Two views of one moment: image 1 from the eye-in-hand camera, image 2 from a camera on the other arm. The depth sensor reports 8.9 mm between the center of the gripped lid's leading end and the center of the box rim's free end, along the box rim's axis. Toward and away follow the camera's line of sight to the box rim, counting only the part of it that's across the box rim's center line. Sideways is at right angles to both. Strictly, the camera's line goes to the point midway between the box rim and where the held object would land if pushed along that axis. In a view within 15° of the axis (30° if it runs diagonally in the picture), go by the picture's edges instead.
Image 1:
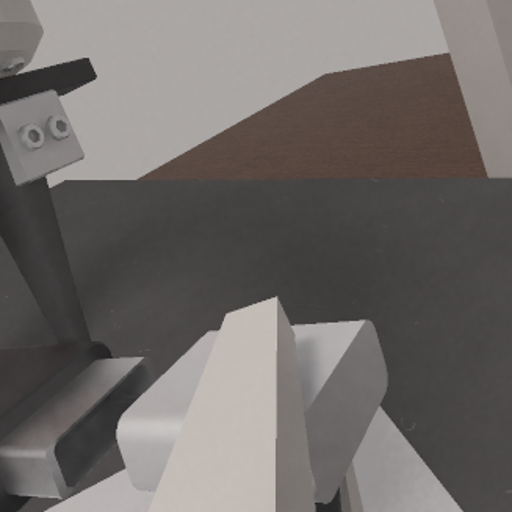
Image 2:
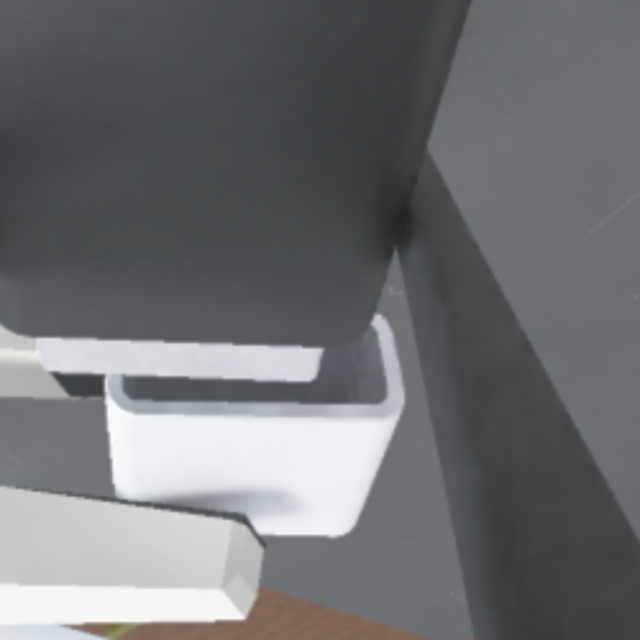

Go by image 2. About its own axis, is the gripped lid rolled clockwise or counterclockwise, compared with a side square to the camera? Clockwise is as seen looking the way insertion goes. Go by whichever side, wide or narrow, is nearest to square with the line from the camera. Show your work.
Across its leading end, its midline runs from (106, 357) to (399, 361)
Square to the camera, that would run from (110, 331) to (402, 388)
So it's rolled about 11° clockwise
=> Clockwise
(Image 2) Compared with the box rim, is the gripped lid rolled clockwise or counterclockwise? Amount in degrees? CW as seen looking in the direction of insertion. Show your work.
Across its leading end, its midline runs from (106, 357) to (399, 361)
Matched to the box rim, that would run from (106, 353) to (400, 365)
So it's rolled about 1° clockwise
=> Clockwise, 1 deg
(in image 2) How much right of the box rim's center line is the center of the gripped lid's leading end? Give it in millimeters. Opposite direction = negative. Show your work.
Leading end at (252, 359), box rim at (177, 334)
Gap along the axis ≈ 8.9 mm
Pushed straight on, it lands at (257, 317)
Its miss has a component of 78.3 px right
Scale that way ≈ 9.83 px/mm
Offset = 78.3 / 9.83 = 8.0 mm
=> 8.0
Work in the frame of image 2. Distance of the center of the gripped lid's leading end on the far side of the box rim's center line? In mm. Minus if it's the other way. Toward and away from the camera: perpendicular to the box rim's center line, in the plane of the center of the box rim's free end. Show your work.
Image 2: leading end at (252, 359), box rim at (177, 334)
Image 1: leading end at (179, 402), box rim at (109, 420)
Let g be the gap along the axis, d the offset away from image 2's camera, and s the offset to the right in image 2
s ≈ 8.0 mm
In image 2 it looks 2.3 mm out along the axis: 0.48 g - 0.87 d + 0.07 s = 2.3
In image 1 it looks 11.9 mm out along the axis: 0.72 g + 0.45 d + 0.52 s = 11.9
Solving: g = 8.9 mm, d = 2.9 mm
=> 2.9
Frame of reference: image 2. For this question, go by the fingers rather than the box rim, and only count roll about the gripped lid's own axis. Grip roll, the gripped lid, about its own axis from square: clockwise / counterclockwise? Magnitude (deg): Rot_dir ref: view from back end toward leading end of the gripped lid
Clockwise, 13 deg
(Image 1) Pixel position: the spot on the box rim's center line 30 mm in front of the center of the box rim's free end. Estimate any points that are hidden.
(254, 421)
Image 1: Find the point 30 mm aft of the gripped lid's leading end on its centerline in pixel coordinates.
(328, 401)
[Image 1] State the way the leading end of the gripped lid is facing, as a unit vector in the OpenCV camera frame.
[-0.86, 0.21, 0.46]
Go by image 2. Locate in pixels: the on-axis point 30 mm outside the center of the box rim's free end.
(175, 455)
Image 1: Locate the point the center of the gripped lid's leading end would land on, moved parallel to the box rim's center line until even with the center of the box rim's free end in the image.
(141, 403)
